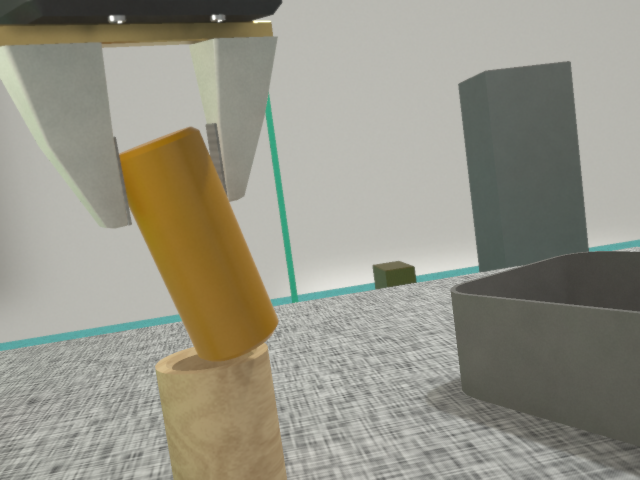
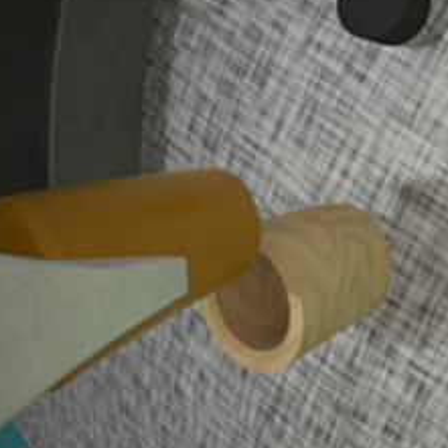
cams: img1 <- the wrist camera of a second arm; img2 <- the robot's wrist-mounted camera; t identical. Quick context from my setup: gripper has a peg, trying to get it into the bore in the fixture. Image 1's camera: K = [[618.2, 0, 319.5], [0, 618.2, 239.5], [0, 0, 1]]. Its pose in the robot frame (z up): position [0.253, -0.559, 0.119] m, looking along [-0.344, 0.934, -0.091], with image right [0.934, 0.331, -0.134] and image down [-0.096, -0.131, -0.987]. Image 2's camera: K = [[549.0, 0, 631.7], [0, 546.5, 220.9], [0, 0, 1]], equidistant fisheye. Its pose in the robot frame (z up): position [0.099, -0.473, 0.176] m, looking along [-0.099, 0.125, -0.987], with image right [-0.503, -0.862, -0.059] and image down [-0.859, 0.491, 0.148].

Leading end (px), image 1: (240, 340)
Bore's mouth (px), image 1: (212, 355)
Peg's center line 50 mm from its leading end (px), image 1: (185, 217)
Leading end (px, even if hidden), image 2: (215, 225)
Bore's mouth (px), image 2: (245, 301)
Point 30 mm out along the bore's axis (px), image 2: (174, 332)
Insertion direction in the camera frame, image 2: [0.06, -0.15, 0.99]
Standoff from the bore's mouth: 9.2 mm
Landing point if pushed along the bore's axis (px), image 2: (237, 220)
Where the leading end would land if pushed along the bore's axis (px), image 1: (243, 364)
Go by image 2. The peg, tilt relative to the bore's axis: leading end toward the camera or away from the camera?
Away
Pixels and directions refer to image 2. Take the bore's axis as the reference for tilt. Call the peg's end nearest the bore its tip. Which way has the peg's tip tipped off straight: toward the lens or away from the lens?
Away from the lens, by 16°.
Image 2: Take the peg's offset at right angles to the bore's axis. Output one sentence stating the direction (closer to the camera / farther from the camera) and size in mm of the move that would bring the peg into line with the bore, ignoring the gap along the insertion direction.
Move it 6.6 mm farther from the camera.
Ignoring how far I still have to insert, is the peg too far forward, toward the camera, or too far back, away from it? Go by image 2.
It's too far forward.
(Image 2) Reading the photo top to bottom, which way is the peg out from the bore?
Toward the top
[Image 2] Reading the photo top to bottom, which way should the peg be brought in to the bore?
Toward the bottom
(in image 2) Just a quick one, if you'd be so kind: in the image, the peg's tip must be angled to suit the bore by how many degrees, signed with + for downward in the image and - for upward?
+4°
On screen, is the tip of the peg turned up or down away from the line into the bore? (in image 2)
up
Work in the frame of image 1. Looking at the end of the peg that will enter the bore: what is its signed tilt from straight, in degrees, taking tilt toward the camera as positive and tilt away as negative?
-8°
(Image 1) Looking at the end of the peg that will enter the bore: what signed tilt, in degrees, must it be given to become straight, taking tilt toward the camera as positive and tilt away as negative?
8°
